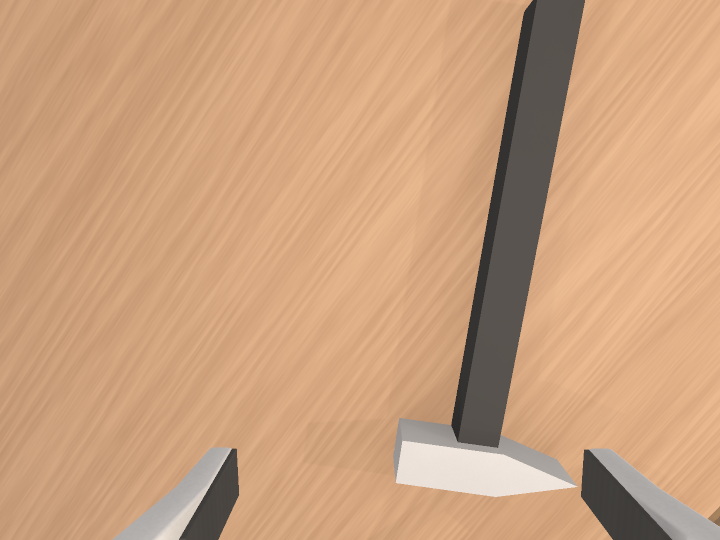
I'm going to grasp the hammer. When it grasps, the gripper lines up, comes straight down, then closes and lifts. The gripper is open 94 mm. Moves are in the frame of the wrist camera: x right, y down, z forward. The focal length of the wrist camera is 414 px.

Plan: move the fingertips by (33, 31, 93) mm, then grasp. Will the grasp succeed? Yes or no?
No

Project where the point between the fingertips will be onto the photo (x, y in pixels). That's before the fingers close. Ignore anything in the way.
(452, 444)

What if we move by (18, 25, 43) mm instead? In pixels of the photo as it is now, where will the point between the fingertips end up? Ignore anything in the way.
(441, 482)

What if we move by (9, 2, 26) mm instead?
(425, 439)

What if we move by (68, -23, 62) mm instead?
(552, 346)
